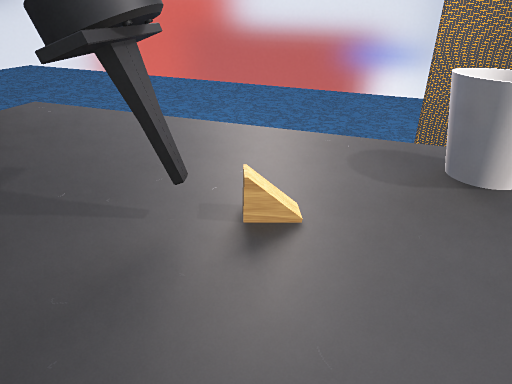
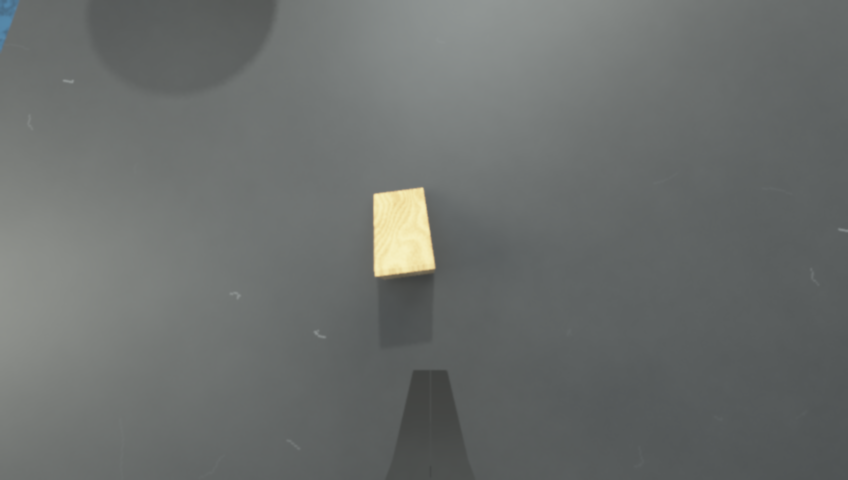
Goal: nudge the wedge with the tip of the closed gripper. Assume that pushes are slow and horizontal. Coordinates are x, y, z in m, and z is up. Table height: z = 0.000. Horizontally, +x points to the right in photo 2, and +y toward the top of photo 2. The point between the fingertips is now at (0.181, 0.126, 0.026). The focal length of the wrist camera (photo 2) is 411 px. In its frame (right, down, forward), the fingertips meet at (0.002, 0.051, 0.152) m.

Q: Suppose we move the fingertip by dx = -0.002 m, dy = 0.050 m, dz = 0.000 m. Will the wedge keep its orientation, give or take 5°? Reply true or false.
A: false

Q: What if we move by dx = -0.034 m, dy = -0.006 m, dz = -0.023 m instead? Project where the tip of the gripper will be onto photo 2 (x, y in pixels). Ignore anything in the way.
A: (349, 380)
